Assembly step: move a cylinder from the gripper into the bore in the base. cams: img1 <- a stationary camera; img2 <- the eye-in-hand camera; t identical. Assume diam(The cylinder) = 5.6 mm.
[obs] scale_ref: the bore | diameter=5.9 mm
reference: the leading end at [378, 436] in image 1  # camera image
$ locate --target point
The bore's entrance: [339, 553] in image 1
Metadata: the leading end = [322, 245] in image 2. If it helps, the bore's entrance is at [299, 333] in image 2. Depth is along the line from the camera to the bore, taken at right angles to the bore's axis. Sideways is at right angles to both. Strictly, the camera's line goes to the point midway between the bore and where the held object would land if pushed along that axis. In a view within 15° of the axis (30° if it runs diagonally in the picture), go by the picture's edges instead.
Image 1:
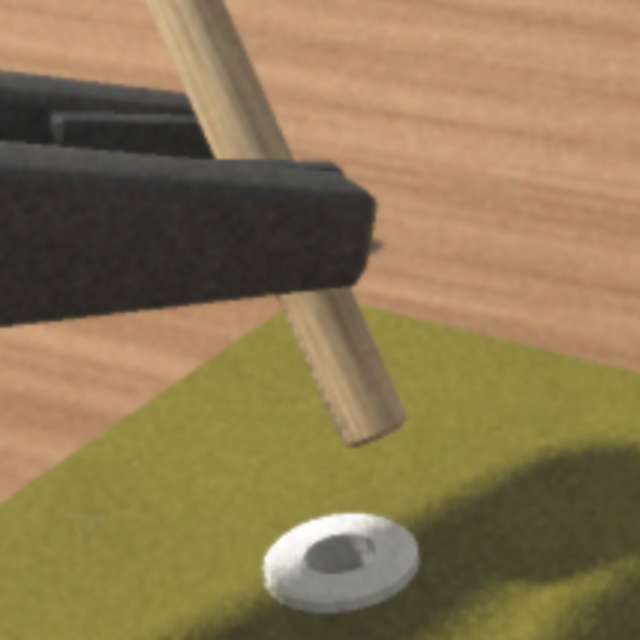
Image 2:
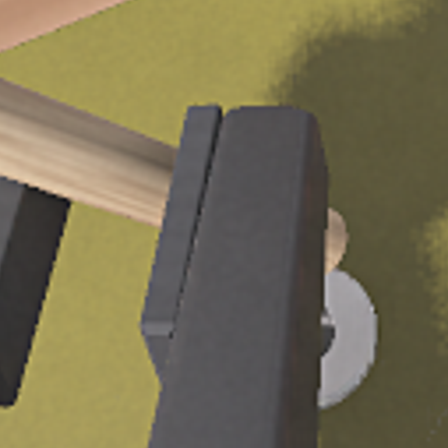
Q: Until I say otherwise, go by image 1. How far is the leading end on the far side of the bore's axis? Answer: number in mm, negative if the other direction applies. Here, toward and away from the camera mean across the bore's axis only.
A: -2.1
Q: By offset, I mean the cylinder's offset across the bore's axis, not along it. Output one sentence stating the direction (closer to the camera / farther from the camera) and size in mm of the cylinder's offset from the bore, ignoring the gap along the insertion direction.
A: The cylinder is 2.1 mm closer to the camera.
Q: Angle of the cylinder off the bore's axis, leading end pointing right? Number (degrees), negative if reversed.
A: 15
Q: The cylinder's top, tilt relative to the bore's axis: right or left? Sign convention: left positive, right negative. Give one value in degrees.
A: 15
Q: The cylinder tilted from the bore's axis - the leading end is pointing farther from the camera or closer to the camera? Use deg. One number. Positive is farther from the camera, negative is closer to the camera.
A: -24
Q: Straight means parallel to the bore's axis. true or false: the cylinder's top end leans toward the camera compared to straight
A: false
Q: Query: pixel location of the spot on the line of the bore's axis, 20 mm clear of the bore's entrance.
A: [307, 339]
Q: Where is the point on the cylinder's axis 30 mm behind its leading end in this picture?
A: [222, 85]
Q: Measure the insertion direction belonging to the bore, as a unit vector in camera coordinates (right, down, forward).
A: [0.08, 0.88, 0.46]
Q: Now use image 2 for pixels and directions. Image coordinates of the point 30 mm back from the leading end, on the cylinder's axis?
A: [26, 136]
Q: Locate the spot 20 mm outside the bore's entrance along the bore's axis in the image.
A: [248, 245]
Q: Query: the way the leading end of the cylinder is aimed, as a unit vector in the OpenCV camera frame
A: [0.51, 0.34, 0.79]
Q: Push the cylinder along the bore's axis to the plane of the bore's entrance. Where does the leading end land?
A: [346, 295]
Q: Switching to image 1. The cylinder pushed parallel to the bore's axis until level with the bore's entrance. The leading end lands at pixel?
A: [395, 559]
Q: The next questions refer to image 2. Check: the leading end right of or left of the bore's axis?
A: right
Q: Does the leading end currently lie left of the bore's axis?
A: no
